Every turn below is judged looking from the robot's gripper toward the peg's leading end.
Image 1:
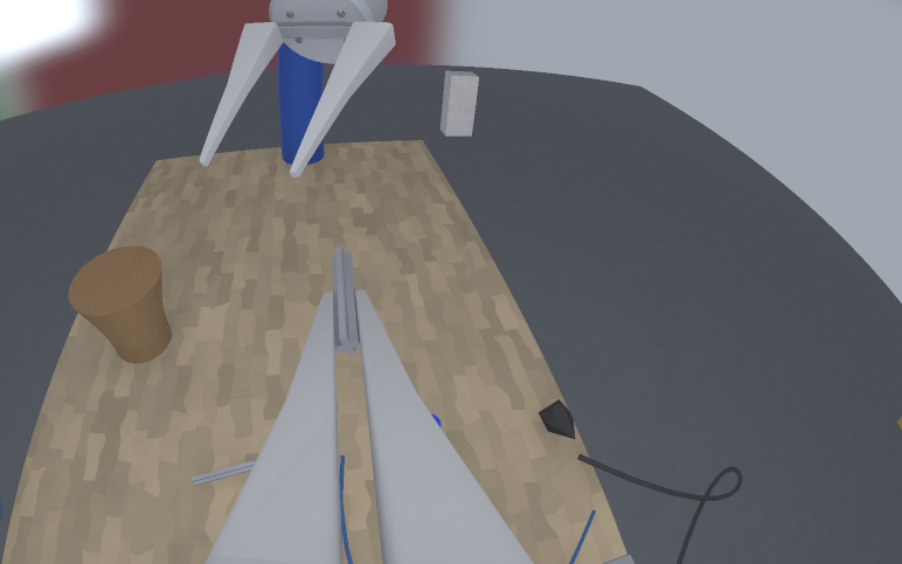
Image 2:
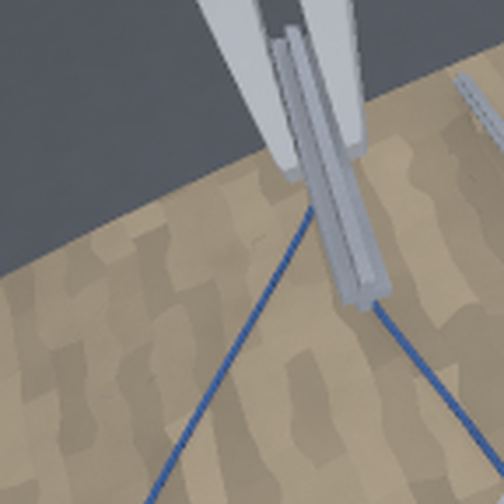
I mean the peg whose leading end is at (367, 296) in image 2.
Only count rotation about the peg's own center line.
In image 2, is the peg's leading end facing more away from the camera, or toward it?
Toward
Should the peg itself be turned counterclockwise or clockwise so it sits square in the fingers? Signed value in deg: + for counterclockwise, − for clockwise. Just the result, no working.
-19
